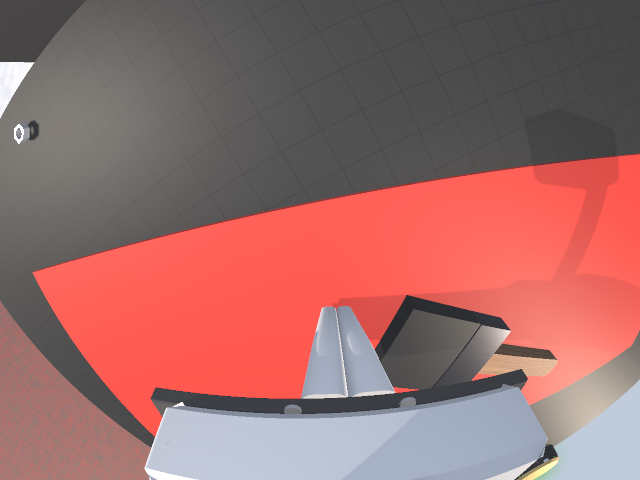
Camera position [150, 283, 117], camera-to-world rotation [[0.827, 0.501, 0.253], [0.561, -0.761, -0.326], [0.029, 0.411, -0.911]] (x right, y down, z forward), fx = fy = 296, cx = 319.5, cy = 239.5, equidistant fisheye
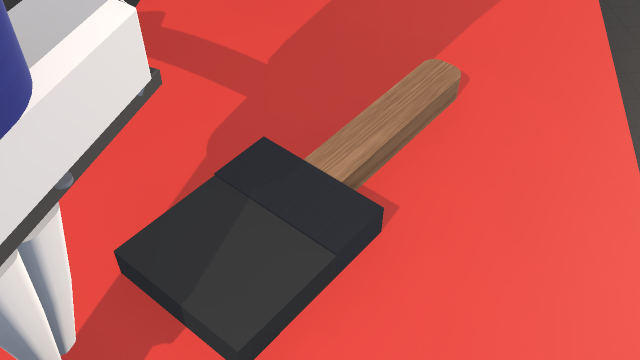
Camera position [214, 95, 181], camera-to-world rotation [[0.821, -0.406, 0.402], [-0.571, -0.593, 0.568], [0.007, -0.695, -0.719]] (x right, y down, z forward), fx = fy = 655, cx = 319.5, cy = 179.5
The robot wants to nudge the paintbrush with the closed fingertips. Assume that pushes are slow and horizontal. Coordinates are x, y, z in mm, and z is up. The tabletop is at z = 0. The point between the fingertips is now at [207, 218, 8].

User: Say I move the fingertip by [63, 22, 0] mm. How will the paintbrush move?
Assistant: It slides, and turns clockwise by about 10° (seen from above).

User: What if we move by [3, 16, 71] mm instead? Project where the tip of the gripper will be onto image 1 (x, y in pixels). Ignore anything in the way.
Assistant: [398, 433]
